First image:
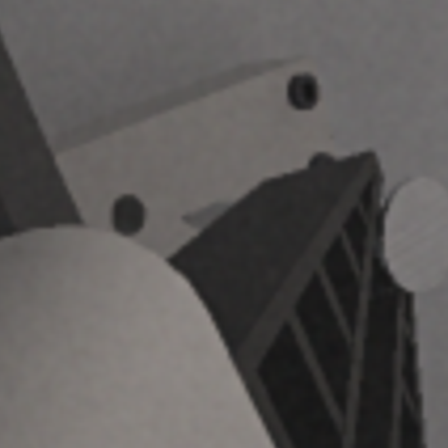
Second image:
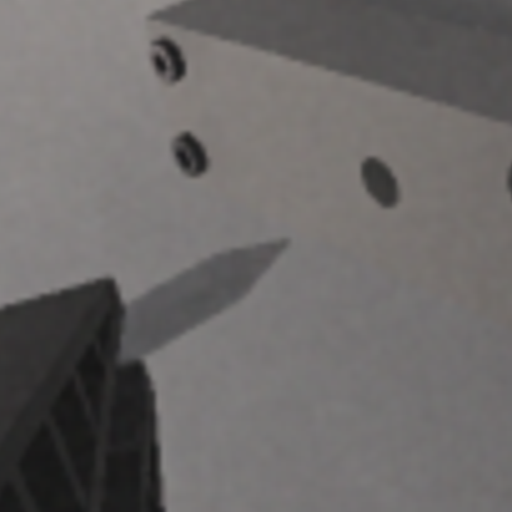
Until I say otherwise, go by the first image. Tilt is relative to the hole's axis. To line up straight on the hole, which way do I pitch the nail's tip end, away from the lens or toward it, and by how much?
Toward the lens, 2°
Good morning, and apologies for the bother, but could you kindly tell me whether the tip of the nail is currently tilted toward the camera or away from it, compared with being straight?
Away
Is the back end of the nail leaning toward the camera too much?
Yes
